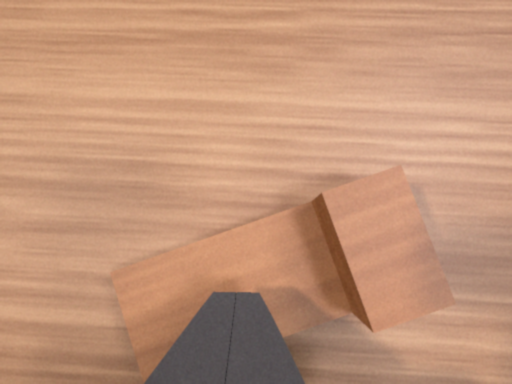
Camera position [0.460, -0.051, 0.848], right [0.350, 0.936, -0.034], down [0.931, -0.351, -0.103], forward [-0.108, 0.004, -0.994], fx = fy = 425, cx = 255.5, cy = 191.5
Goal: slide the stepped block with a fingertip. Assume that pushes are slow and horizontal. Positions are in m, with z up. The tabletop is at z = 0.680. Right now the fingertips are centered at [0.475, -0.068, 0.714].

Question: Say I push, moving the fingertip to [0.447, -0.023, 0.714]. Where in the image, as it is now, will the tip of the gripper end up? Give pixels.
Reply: [341, 167]

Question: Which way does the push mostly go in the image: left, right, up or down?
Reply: up

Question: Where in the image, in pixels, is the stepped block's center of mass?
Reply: [304, 266]

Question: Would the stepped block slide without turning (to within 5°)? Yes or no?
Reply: No

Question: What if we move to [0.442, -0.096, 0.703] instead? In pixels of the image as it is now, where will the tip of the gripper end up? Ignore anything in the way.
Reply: [132, 233]

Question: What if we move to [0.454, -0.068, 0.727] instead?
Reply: [207, 237]
